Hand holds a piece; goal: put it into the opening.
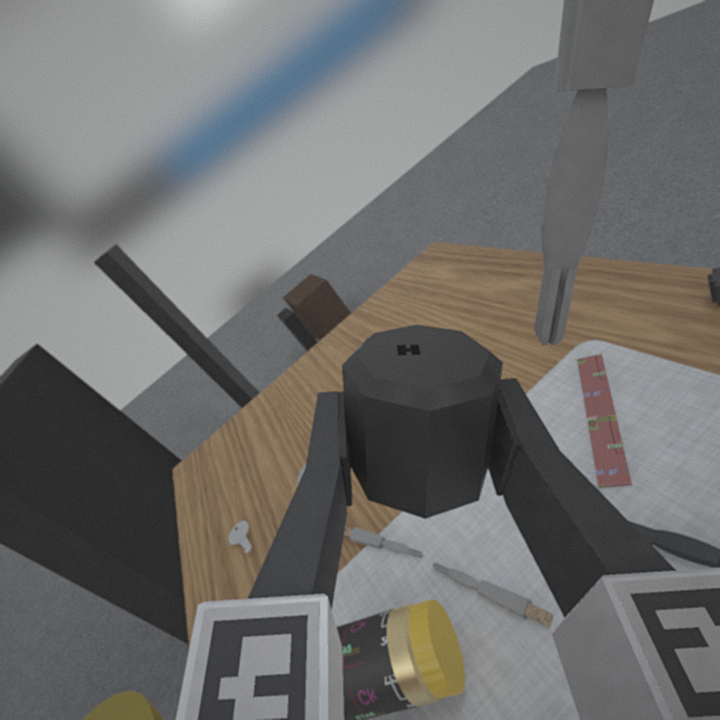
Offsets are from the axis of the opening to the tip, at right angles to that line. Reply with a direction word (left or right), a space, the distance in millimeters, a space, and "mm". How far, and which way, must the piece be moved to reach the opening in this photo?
left 24.0 mm
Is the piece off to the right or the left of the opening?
It's off to the right.
